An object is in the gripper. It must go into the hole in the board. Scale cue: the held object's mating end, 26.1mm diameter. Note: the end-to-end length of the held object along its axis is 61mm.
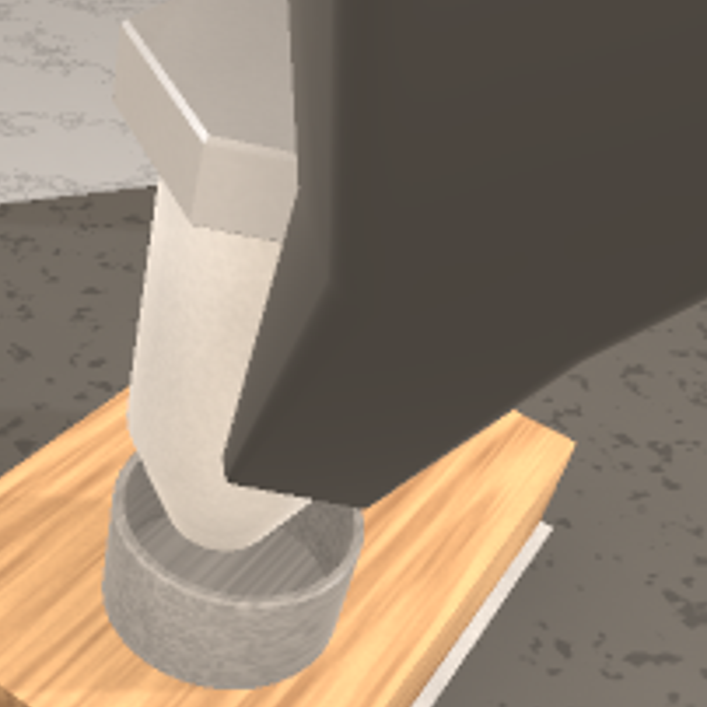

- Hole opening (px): (240, 506)
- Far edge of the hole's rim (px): (255, 432)
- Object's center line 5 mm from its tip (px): (226, 481)
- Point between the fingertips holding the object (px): (267, 374)
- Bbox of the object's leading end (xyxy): [166, 467, 272, 550]
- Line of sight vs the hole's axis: 46°
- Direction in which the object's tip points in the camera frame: [-0.19, 0.68, 0.71]
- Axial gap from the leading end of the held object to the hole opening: 0.8 mm
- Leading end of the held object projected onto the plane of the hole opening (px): (219, 512)
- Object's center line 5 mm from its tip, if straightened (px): (226, 478)
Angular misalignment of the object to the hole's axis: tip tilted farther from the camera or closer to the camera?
Farther
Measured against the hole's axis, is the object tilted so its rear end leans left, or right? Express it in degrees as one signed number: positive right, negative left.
1
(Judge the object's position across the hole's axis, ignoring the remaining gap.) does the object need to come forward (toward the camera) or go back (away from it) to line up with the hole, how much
back, 1.9 mm
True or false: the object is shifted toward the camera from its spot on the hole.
True
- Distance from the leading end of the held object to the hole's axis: 3.1 mm
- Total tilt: 6°
